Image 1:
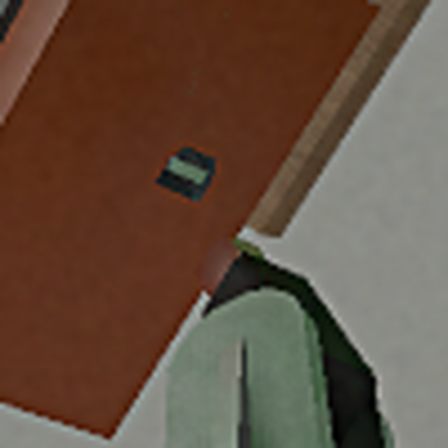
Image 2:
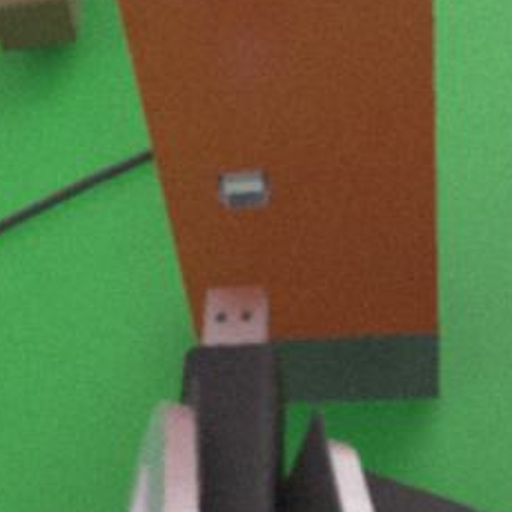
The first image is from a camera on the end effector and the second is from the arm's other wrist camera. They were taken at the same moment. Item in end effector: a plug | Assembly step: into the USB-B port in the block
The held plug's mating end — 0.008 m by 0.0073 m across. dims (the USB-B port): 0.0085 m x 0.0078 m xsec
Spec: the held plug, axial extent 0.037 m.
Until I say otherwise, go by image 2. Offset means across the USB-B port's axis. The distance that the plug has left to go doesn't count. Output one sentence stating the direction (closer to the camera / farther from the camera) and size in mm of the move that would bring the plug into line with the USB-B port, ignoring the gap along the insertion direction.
Move it 2.1 mm farther from the camera.
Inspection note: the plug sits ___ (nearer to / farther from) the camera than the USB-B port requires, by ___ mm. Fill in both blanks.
Nearer to, 2.1 mm
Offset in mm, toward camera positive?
2.1 mm
